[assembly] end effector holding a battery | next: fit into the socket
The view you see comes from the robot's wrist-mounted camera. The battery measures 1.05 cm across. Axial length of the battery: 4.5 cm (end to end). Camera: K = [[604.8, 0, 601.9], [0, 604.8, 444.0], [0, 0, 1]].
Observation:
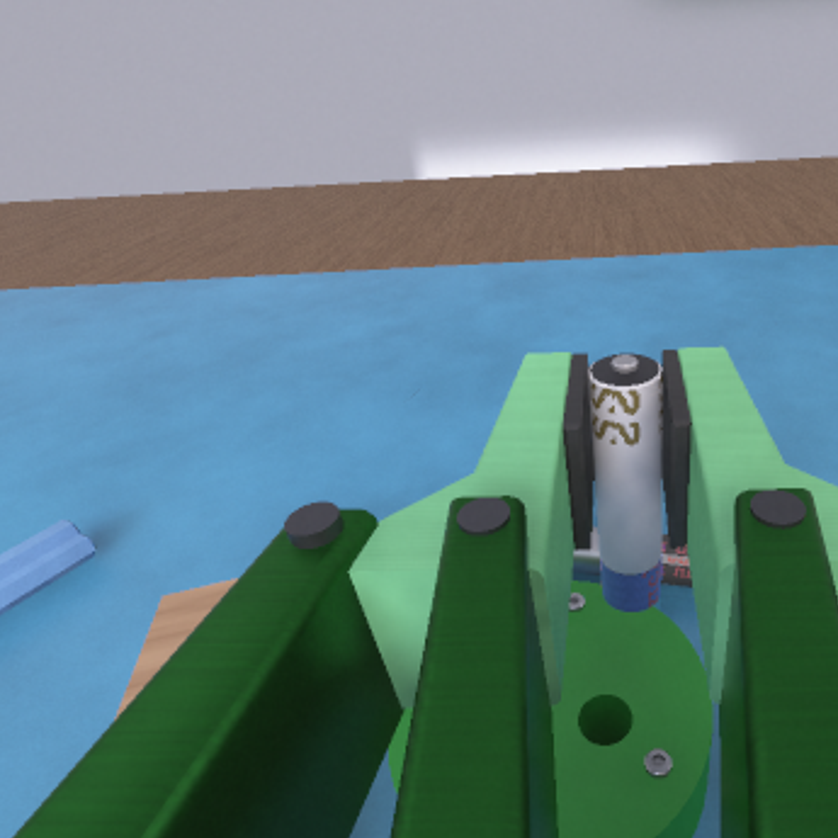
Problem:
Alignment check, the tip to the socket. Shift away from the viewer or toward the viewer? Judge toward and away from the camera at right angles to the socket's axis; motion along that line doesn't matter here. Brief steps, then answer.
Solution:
Tip at [631, 590], socket at [605, 719]
Gap along the axis ≈ 31.5 mm
Pushed straight in, it lands at [634, 696]
Its miss has a component of 21.1 px away from the viewer
Scale that way ≈ 4.51 px/mm
Offset = 21.1 / 4.51 = 4.7 mm
Answer: toward

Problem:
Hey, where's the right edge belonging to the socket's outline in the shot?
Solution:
[632, 717]

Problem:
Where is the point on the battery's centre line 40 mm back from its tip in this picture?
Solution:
[625, 393]

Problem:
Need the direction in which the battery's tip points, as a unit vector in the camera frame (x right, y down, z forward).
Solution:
[0.05, 0.83, 0.56]

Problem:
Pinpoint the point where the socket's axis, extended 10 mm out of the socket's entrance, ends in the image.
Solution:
[602, 688]
